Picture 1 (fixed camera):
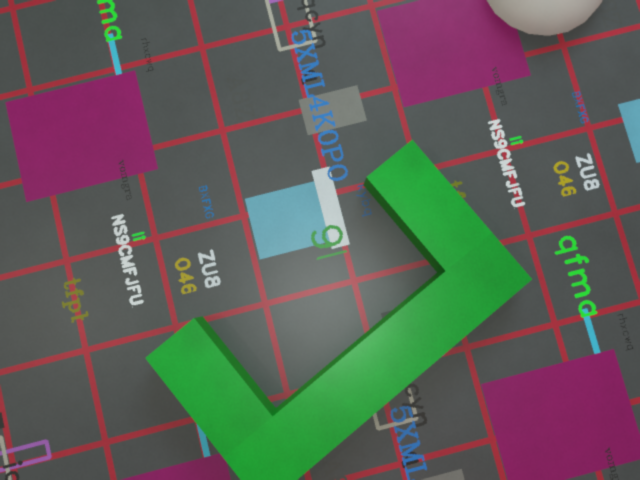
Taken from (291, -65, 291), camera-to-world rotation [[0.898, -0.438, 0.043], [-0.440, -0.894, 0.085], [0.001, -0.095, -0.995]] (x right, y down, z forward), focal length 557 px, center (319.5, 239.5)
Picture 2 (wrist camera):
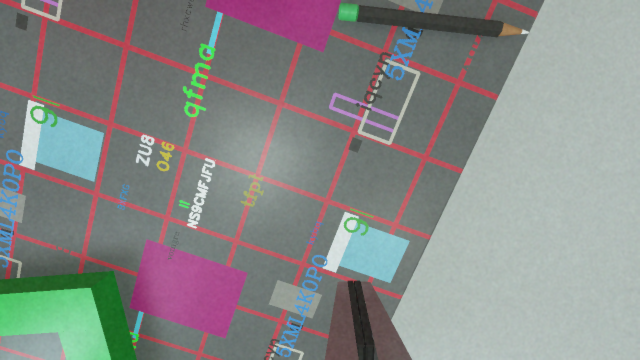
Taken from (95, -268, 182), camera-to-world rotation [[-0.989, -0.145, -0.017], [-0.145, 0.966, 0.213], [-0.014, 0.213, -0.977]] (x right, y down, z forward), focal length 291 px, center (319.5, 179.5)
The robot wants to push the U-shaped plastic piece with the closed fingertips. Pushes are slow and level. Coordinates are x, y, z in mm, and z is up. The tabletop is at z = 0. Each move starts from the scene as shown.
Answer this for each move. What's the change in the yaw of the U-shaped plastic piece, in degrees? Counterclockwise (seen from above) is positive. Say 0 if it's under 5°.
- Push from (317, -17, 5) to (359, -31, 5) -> -7
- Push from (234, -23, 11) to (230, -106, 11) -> 26
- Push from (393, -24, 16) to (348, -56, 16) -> 0
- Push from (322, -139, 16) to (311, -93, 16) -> 9
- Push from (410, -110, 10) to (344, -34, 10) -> 19
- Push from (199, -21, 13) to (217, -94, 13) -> 17
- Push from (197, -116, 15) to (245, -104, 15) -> 0
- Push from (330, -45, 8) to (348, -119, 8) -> -19
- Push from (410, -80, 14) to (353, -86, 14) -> 0
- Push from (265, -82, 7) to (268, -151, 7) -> 25
